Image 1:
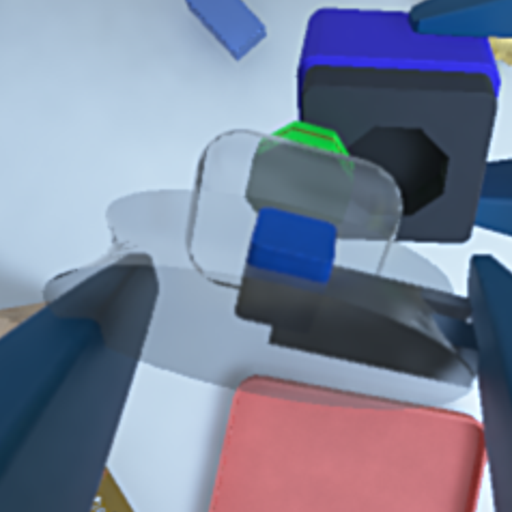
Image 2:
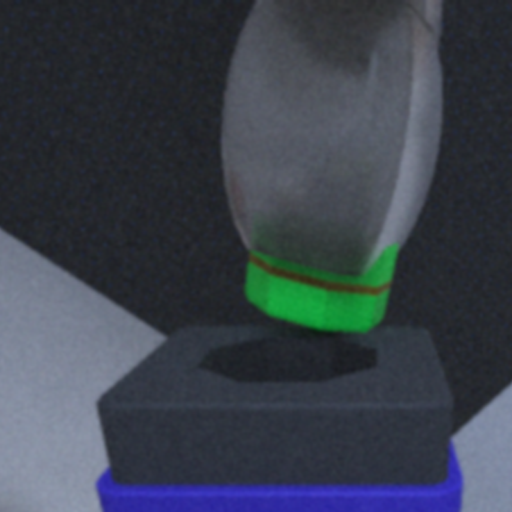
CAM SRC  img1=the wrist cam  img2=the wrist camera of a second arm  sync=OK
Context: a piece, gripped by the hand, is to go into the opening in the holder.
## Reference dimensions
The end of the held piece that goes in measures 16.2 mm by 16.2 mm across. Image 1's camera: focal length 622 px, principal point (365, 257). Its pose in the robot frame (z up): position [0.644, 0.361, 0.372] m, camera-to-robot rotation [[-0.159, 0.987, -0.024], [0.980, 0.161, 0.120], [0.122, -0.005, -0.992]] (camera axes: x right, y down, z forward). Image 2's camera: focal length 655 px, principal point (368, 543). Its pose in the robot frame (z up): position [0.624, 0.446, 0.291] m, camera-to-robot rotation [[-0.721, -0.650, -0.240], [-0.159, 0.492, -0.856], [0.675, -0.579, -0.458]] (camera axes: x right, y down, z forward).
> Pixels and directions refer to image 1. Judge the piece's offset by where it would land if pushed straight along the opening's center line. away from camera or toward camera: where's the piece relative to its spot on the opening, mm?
toward camera, 1.1 mm
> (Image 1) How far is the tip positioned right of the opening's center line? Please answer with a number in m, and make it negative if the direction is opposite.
-0.0157
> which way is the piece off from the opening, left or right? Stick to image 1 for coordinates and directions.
left
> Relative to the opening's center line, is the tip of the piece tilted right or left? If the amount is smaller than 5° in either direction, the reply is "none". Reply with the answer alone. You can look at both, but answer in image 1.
none
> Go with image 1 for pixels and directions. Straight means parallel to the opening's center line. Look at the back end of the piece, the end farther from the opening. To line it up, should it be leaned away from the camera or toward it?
Away
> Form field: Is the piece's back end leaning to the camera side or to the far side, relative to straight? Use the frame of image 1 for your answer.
The back end leans 11.9° to the camera side.
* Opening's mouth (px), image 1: (393, 173)
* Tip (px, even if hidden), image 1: (303, 168)
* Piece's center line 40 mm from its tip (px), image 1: (278, 298)
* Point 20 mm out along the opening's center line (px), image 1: (395, 248)
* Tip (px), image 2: (314, 311)
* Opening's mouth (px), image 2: (290, 357)
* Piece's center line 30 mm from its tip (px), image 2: (362, 16)
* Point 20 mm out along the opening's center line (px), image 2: (277, 138)
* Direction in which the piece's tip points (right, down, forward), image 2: [-0.21, 0.84, 0.51]
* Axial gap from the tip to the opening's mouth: 0.0018 m
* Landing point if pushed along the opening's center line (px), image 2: (315, 326)
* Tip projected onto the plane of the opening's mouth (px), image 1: (304, 162)
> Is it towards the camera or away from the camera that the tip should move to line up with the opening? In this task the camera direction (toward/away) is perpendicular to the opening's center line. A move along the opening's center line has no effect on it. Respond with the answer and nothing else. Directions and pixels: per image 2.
Towards
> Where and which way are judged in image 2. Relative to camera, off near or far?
Far
